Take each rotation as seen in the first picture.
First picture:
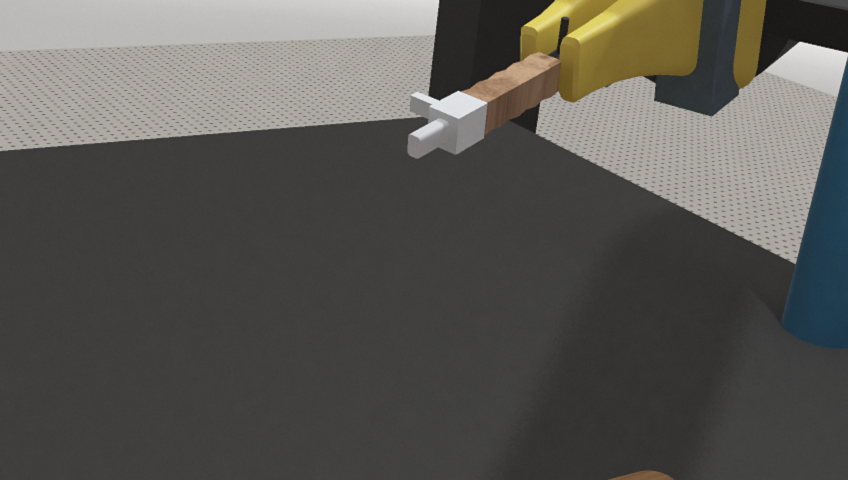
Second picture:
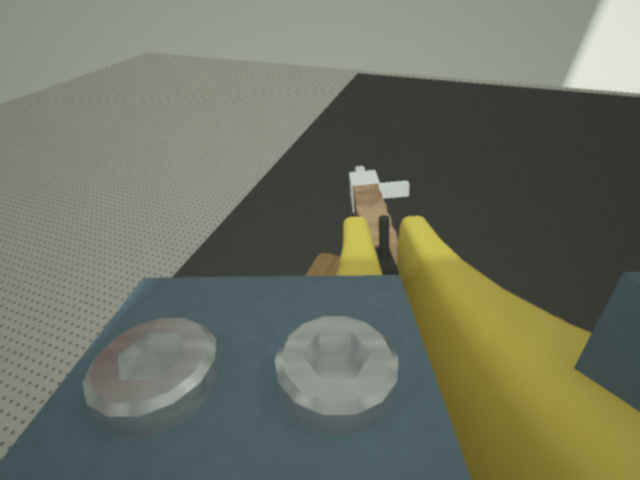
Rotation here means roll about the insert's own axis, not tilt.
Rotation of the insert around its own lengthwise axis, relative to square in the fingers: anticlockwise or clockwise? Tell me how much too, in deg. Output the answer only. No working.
Clockwise, 5°
